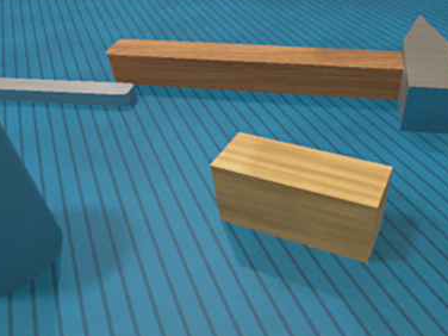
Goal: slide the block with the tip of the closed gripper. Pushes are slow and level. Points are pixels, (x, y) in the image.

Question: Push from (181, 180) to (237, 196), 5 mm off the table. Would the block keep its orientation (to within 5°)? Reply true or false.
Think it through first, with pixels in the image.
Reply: In the image, it goes mostly right.
The center of mass is at (300, 195). Projected to the push's height, it's at (300, 213).
The push's line passes through the center of mass.
Pushing right, through the center of mass, slides it with almost no turn.
Answer: true
